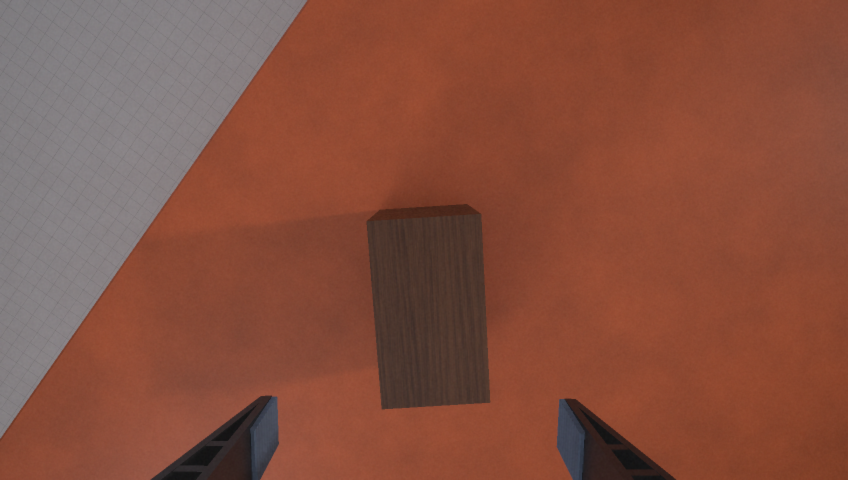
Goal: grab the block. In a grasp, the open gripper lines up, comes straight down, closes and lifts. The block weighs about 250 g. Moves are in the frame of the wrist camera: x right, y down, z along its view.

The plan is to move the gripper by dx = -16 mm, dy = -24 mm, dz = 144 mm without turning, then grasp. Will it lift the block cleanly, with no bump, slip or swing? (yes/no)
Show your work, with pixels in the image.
Open fingertips: (324, 289) and (464, 291)
Their height above the table: 30 mm
Way in: a finger hits the block at (475, 298).
Answer: no

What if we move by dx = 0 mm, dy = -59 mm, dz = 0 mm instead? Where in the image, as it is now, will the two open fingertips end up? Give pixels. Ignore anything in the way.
(278, 221) and (557, 224)

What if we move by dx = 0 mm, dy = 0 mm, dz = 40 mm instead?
(310, 380) and (528, 382)

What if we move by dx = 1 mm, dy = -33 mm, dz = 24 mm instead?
(303, 300) and (542, 302)

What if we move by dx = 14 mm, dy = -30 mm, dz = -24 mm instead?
(305, 334) and (641, 337)

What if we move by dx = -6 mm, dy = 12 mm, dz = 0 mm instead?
(256, 460) and (535, 463)

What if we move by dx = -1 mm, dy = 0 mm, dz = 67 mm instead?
(321, 363) and (512, 365)
